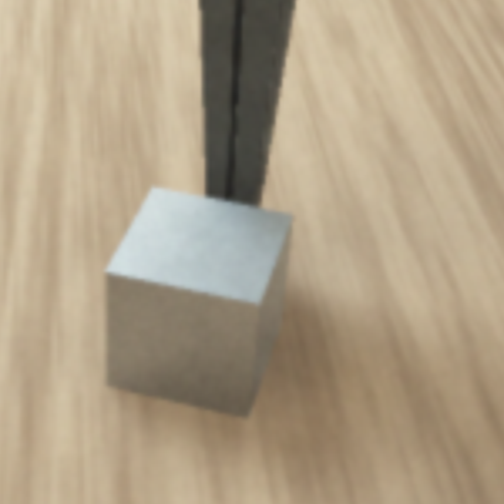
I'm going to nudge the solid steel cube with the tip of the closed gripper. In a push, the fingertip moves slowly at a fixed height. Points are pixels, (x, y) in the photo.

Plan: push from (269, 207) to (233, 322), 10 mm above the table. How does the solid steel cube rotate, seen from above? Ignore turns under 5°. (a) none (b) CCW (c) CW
c
